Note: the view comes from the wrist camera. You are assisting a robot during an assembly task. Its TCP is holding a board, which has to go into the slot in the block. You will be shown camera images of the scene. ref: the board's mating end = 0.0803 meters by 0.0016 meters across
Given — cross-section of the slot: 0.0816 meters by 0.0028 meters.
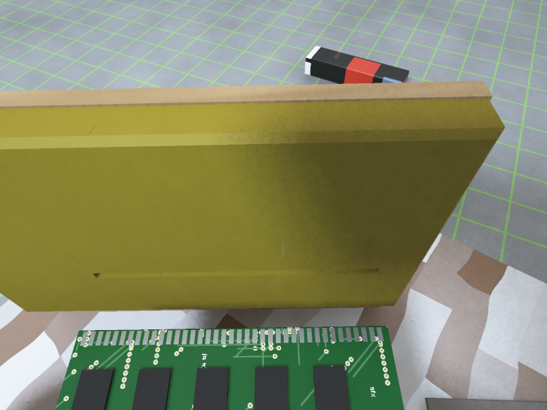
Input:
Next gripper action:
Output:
It's lined up and straight, so push it straight in.
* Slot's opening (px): (235, 273)
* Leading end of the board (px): (232, 328)
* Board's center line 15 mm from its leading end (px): (229, 392)
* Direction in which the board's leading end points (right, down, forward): [-0.01, -0.79, 0.61]
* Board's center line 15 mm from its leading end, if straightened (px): (229, 392)
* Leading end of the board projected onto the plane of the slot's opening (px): (235, 273)
